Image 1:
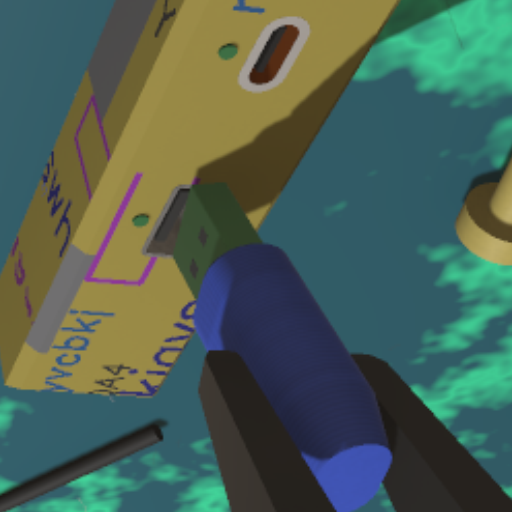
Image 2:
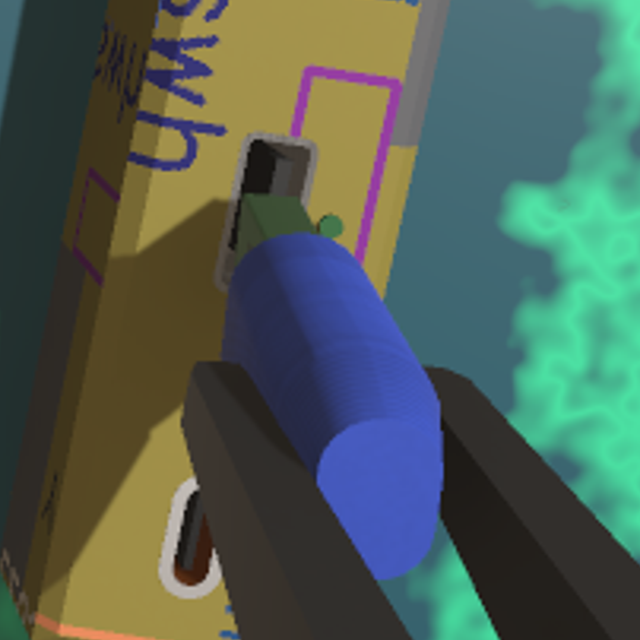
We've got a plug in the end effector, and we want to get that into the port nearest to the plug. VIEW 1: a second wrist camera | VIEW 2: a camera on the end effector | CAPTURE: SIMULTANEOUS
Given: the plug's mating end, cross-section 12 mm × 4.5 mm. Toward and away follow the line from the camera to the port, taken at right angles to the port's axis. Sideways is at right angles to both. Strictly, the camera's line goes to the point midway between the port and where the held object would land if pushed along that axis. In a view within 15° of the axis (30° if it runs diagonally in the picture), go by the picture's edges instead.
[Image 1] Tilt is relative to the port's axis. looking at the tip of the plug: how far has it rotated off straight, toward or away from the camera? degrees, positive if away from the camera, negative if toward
+4°
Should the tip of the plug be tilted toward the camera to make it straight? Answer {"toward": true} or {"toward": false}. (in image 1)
{"toward": true}
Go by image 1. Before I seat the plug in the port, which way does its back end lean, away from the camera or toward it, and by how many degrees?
Toward the camera, by 4 degrees.
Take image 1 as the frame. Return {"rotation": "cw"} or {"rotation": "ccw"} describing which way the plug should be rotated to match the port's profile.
{"rotation": "cw"}
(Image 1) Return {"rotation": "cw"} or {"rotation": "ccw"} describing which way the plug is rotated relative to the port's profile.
{"rotation": "ccw"}
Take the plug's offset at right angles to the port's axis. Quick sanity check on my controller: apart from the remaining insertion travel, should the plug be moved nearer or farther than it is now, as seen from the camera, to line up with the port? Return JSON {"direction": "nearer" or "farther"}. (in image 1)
{"direction": "farther"}
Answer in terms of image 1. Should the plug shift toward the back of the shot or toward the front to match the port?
Toward the back
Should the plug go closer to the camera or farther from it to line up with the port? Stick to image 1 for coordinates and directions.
Farther
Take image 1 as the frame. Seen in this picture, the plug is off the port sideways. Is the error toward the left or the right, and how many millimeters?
Toward the right, 2.0 mm
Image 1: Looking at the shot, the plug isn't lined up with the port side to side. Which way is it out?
Right
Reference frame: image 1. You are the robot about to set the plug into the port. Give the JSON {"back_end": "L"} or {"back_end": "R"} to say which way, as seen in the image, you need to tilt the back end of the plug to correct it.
{"back_end": "L"}
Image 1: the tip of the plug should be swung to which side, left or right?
right
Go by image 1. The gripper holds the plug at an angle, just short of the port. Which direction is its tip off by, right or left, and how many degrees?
Left, 9 degrees
